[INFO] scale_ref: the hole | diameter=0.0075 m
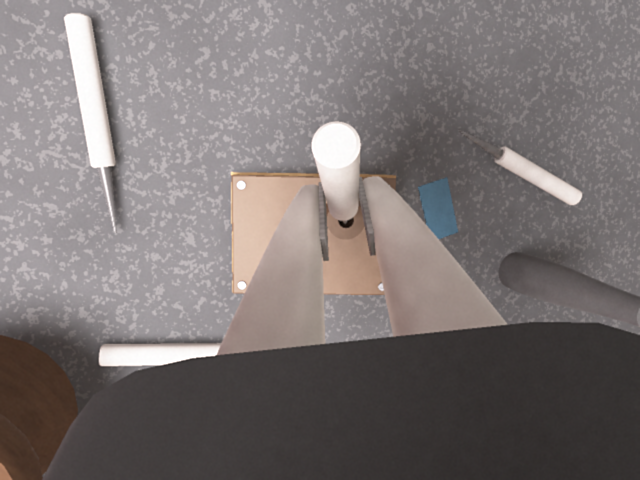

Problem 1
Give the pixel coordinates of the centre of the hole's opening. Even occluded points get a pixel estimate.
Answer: [346, 220]

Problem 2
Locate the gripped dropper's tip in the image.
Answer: [345, 222]

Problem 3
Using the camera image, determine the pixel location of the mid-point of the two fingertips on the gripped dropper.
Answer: [341, 189]

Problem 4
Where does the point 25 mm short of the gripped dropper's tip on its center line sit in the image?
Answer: [343, 211]

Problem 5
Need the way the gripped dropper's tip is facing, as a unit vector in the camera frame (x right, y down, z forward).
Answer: [0.07, 0.14, 0.99]

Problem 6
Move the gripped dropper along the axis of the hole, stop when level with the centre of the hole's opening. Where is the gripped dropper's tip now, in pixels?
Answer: [344, 221]

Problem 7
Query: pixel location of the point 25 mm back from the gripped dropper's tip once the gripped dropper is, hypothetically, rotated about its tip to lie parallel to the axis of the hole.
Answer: [350, 229]

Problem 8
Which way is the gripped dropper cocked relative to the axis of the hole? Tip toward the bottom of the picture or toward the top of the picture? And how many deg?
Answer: 17° down

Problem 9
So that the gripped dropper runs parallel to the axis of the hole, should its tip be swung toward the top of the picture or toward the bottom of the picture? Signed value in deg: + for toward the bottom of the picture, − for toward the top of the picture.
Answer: -17

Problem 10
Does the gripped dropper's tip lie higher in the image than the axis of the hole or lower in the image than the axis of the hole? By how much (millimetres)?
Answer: 0.4 mm lower

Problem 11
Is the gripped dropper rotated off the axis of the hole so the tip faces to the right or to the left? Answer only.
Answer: right

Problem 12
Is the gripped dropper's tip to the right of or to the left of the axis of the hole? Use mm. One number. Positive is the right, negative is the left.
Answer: -0.7

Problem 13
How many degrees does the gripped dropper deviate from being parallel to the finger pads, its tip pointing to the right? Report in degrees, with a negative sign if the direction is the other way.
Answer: 0

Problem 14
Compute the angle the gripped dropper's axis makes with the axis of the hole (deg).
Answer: 18
